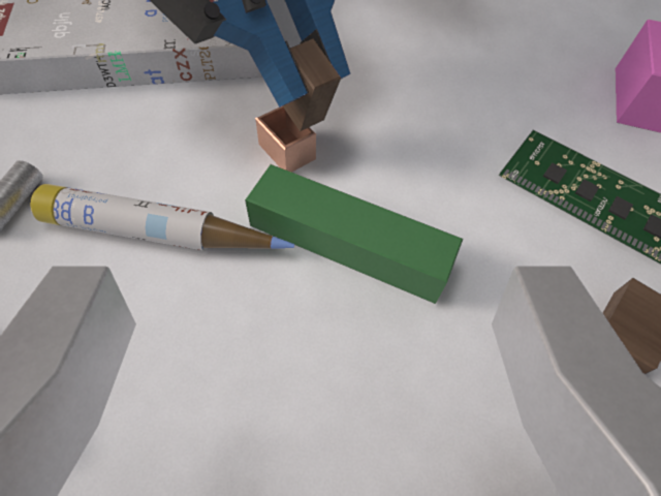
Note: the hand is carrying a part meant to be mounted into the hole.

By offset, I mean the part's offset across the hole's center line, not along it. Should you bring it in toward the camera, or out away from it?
In toward the camera
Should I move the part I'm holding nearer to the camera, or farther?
I should move it nearer.
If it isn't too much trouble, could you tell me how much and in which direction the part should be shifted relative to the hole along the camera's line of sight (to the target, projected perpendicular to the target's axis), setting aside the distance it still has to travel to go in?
3.8 mm toward the camera
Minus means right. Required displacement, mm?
5.9 mm
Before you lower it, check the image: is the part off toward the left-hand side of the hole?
No
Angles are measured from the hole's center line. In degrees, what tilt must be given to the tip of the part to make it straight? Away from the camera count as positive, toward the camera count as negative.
-15°
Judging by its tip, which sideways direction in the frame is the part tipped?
Left
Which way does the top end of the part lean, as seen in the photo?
Right
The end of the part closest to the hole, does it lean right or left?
It leans left.
